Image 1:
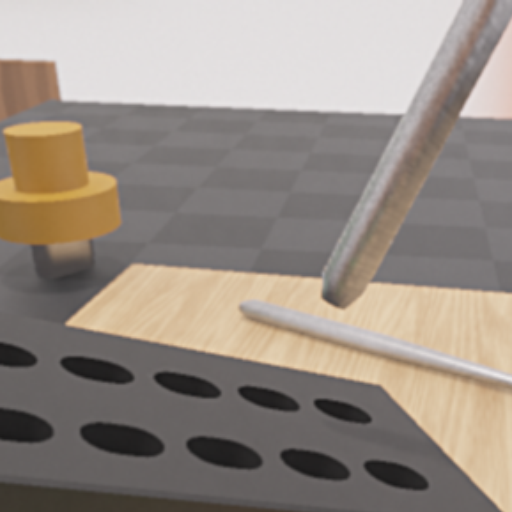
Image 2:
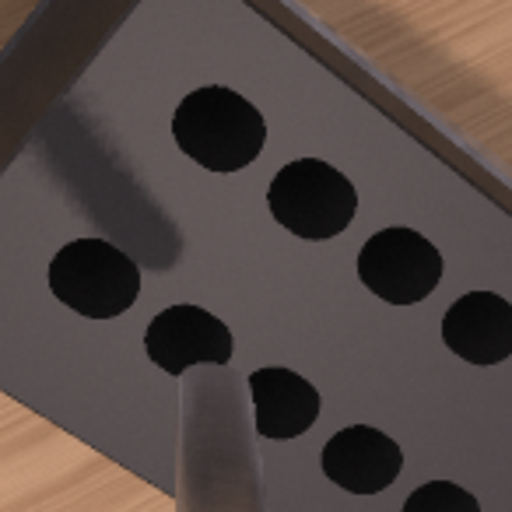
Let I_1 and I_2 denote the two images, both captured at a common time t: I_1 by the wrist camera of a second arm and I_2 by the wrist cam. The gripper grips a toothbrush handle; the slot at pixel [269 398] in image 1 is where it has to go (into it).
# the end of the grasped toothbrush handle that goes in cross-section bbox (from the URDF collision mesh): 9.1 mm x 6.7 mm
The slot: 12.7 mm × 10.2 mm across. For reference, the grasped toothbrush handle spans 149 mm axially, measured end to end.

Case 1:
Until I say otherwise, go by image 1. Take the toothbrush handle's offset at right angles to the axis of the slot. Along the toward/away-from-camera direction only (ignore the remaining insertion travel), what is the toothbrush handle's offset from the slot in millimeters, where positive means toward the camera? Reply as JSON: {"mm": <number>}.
{"mm": 2}
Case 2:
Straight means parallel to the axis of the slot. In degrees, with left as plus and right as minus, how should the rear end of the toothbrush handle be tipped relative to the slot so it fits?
+9°
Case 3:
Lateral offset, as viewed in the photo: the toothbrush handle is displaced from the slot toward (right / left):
Right
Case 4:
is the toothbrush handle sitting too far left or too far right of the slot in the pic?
too far right
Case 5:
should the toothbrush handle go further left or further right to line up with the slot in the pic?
further left
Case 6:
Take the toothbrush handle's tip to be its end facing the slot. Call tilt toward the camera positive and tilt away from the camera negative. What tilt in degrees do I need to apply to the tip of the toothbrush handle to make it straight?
-5°
